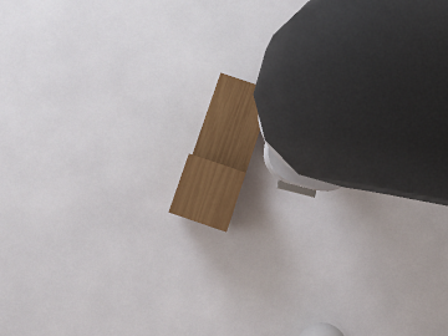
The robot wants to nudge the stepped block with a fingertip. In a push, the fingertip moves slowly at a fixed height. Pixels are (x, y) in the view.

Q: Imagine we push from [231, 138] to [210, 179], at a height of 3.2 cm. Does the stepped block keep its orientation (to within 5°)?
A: Yes.
